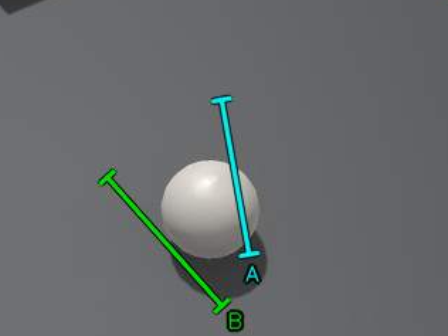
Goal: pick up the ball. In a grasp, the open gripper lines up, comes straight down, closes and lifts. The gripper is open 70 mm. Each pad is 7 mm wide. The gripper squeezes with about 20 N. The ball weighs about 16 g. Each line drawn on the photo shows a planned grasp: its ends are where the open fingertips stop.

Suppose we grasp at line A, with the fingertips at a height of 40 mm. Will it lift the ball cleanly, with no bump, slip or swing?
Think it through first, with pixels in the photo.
Open fingertips: [221, 99] and [249, 254]
Way in: clear.
Between the pads: nothing. They close 4 mm short of it.
Answer: No
